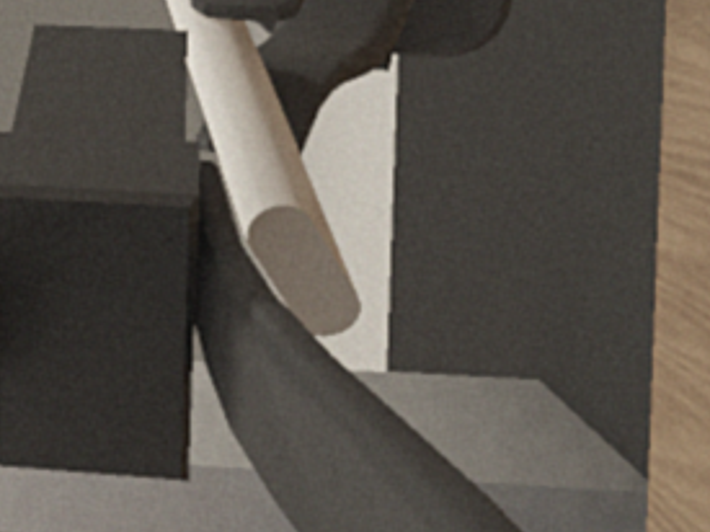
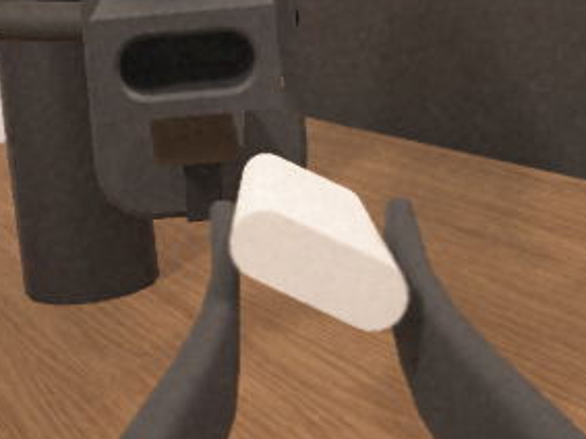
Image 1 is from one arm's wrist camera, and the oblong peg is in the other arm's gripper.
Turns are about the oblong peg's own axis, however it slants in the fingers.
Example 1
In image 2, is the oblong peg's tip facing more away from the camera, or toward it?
Away
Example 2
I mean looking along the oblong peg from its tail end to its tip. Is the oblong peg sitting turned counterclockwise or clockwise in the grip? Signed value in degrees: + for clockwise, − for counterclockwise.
+26
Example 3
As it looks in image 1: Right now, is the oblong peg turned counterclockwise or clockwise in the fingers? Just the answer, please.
Counterclockwise
